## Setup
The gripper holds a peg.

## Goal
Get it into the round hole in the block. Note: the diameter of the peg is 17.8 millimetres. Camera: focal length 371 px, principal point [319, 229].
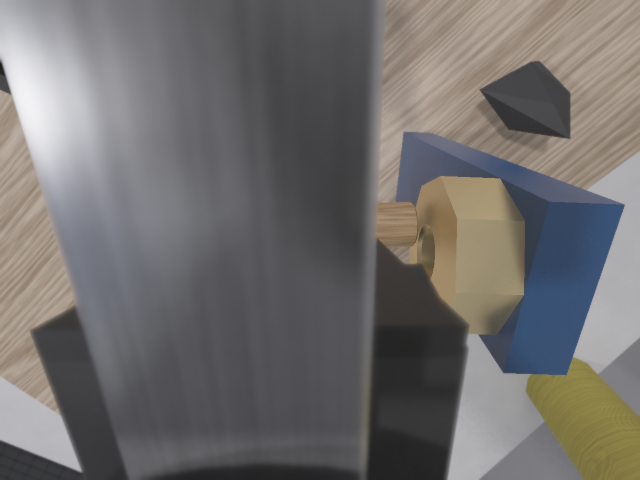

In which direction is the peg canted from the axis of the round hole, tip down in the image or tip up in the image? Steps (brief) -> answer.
Tip at [411, 224]
10 mm back along its center line: [386, 225]
If it were straight, that would be at [386, 223]
The difference has a component of 1.8 px down in the image
At about 2.54 px/mm, that's 1.8 / 2.54 = 0.7 mm
Its rear end leans asin(0.7 / 10) = 4° that way, so its tip points up in the image
=> Up

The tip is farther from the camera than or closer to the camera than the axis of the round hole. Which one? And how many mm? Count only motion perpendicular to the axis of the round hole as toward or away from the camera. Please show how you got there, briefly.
Tip at [411, 224], round hole at [425, 253]
Gap along the axis ≈ 2.8 mm
Pushed straight in, it lands at [418, 224]
Its miss has a component of 7.5 px farther from the camera
Scale that way ≈ 0.77 px/mm
Offset = 7.5 / 0.77 = 9.7 mm
=> Farther, 9.7 mm

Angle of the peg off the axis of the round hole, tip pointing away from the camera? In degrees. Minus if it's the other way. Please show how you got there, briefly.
If it were straight, the peg would be seen about 75° from end-on
It's seen about 72° from end-on
Its rear end leans 75 - 72 = 3° closer to the camera, so its tip points farther from the camera
=> 3

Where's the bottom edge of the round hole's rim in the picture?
[424, 280]

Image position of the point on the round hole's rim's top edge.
[426, 227]

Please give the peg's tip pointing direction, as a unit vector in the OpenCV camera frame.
[1.00, -0.03, 0.08]

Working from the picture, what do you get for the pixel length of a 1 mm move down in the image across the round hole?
2.7

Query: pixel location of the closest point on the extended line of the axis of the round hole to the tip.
[417, 253]
